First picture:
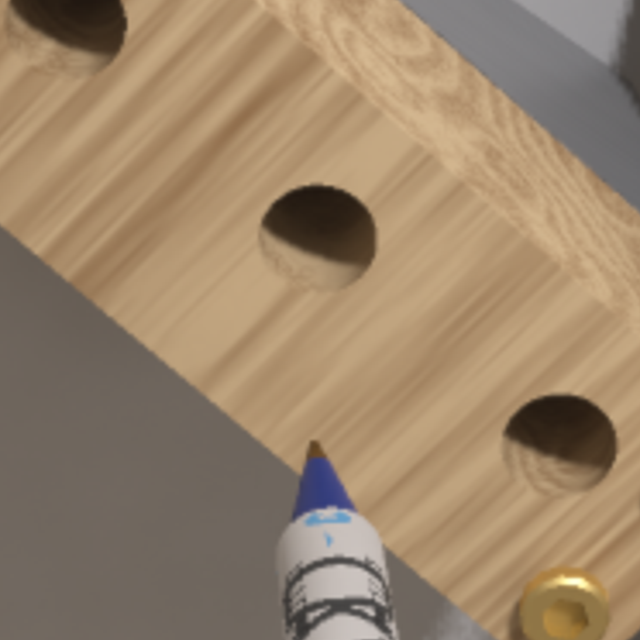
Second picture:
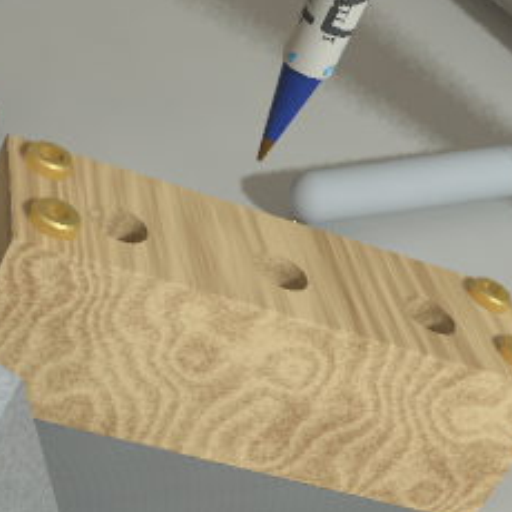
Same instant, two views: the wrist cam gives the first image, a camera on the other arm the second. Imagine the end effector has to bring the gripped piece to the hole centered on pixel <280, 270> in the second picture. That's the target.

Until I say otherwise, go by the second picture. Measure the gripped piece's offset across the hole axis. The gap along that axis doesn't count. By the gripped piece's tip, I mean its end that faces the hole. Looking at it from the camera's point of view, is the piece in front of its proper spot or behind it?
behind

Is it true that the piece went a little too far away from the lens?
Yes

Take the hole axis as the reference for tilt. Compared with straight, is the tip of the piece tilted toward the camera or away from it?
The tip is tilted 4° away from the camera.

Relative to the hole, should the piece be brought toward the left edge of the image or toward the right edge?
It should be brought toward the right edge.

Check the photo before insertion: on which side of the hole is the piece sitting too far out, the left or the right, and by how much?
The left, 9.8 mm

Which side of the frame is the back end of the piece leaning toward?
Left
